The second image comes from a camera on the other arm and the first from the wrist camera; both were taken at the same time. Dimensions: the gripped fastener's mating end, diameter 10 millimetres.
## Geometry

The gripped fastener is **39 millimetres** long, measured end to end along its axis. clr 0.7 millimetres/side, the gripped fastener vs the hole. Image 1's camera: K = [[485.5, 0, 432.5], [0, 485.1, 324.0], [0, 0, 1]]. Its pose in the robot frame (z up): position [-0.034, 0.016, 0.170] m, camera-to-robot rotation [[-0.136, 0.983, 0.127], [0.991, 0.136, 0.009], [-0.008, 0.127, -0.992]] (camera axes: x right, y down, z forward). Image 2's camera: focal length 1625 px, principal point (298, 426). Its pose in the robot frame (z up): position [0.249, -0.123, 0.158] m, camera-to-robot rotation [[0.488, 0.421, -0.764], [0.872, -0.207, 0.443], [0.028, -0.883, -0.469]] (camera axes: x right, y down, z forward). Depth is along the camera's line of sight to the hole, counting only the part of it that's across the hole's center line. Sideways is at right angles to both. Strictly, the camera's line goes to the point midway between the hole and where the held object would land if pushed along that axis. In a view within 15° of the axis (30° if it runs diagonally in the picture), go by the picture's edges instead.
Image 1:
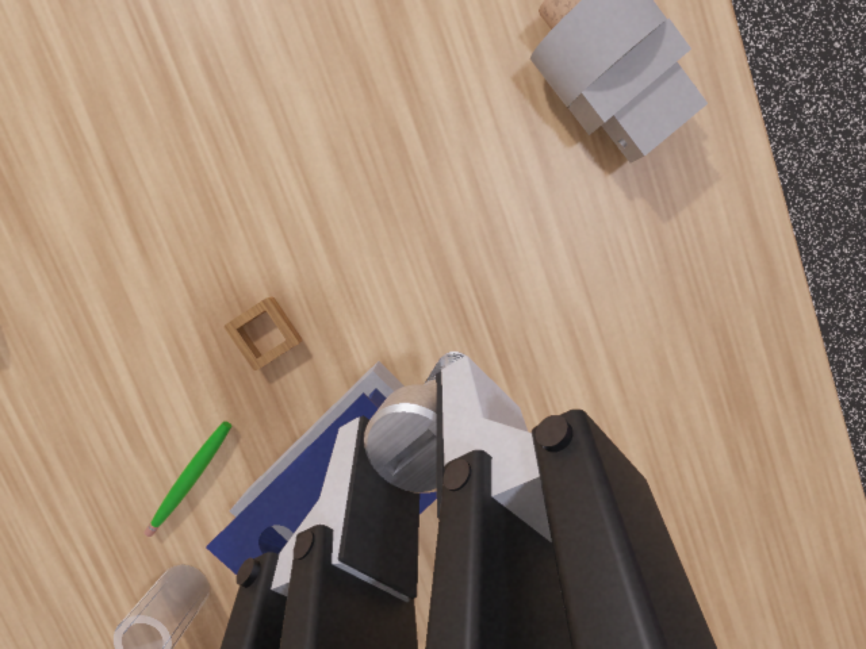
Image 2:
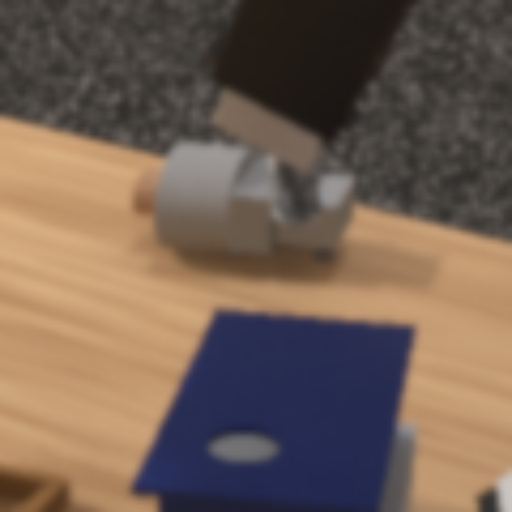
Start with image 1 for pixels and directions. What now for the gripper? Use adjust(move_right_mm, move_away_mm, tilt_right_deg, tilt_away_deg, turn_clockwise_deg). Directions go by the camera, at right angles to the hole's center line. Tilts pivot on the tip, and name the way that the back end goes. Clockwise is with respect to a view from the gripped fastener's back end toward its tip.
adjust(-28.6, 69.6, 10, -16, 0)
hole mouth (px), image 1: (277, 543)
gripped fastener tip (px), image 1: (456, 368)
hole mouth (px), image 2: (243, 443)
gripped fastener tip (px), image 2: (298, 210)
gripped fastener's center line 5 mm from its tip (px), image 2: (296, 189)
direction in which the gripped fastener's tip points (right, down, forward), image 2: [0.06, 0.69, 0.72]
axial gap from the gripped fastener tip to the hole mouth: 10.7 mm
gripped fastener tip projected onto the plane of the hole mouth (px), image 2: (296, 262)
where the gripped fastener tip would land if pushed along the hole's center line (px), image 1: (454, 360)
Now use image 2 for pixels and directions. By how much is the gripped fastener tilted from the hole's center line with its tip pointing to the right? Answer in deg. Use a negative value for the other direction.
5
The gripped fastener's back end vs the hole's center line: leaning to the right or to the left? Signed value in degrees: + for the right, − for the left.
-5
